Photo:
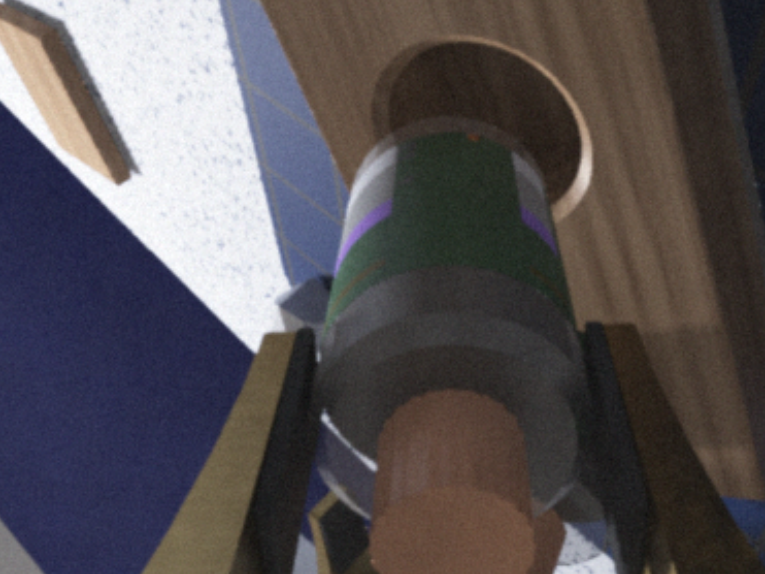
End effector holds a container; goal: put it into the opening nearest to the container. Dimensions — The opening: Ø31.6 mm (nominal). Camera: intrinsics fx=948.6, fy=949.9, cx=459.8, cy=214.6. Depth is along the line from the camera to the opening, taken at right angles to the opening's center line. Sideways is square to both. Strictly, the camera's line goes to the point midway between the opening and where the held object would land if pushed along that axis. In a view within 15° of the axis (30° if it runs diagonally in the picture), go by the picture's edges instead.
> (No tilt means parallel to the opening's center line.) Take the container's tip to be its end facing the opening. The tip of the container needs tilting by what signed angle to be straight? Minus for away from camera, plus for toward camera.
+21°
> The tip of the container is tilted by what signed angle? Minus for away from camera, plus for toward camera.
-21°
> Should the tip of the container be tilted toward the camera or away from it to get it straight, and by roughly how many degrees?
Toward the camera, 21°
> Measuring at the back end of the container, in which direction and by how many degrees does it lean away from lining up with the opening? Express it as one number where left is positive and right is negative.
-14°
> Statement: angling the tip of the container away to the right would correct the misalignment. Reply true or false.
true
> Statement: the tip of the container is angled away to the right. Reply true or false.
false
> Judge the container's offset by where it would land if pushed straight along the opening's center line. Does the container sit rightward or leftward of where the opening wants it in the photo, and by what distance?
Rightward, 1.3 mm
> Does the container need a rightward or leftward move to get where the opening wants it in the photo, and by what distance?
Leftward, 1.3 mm
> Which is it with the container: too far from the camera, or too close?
Too close to the camera, 0.8 mm.
